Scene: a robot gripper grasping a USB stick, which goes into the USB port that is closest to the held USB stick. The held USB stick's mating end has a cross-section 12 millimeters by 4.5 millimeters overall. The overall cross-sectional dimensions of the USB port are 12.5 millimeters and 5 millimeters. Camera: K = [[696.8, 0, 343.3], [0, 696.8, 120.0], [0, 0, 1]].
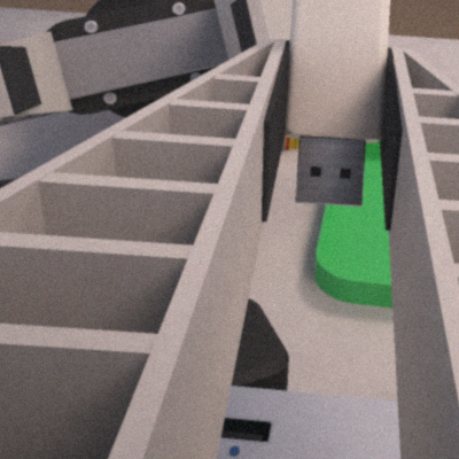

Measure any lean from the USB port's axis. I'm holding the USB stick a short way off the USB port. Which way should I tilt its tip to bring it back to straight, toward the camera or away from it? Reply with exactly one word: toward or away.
away
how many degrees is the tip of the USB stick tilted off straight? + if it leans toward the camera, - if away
+32°
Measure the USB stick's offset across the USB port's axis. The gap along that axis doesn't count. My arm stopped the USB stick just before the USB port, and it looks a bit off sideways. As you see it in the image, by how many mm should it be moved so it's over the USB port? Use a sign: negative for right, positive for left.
+15.1 mm
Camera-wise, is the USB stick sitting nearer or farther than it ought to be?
farther
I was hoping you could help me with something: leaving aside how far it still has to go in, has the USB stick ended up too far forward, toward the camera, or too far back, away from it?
back
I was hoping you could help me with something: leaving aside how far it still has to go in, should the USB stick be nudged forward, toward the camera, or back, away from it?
forward
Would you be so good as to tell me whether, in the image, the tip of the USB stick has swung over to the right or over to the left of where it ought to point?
It has swung 2° over to the left.
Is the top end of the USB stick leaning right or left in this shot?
Right.
